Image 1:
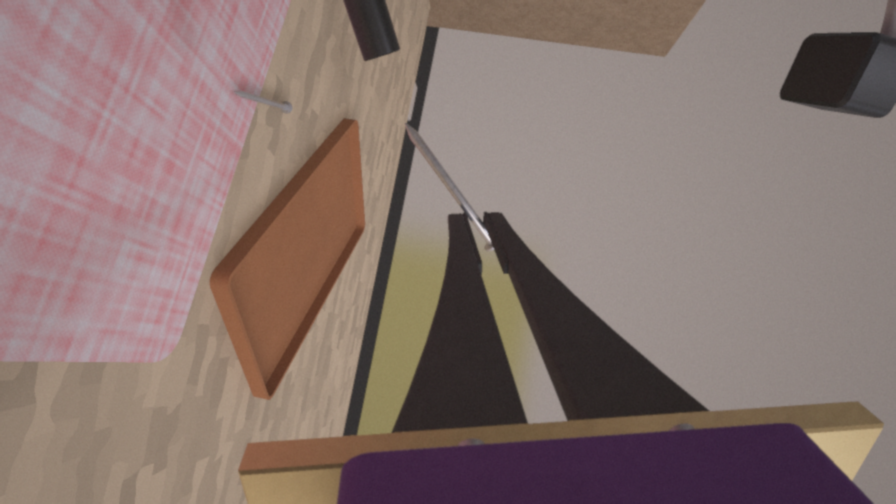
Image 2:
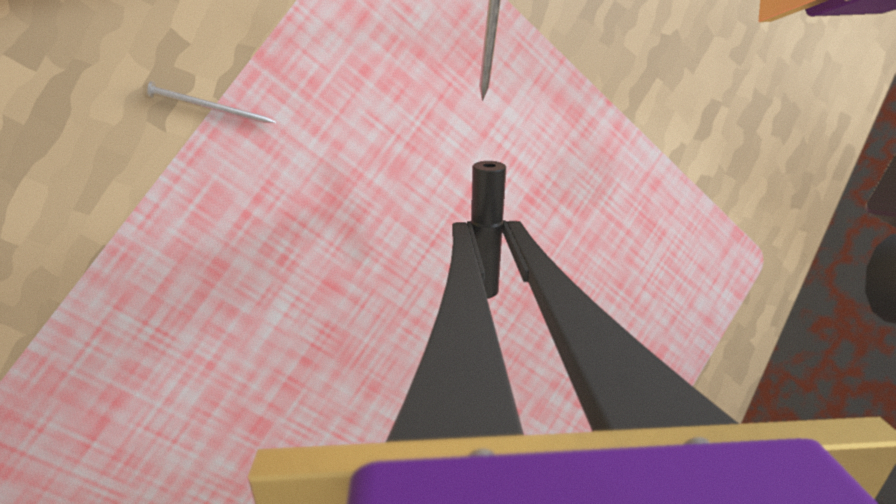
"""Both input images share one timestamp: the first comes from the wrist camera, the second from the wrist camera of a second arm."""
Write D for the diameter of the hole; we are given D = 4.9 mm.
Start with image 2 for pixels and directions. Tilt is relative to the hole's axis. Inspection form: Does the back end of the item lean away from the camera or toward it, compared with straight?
The back end leans 18° toward the camera.
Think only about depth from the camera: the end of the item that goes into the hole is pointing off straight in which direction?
Away from the camera
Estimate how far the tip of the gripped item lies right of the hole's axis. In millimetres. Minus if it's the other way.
-3
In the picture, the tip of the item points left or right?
left
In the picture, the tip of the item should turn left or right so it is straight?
right
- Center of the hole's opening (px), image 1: [382, 55]
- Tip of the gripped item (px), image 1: [405, 123]
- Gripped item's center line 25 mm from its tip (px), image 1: [446, 180]
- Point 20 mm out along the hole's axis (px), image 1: [402, 117]
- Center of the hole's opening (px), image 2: [489, 165]
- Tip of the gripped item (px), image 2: [482, 100]
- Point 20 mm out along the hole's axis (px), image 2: [492, 108]
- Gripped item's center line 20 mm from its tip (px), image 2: [489, 40]
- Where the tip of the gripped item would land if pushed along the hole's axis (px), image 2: [480, 165]
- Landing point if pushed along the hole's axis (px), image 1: [383, 55]
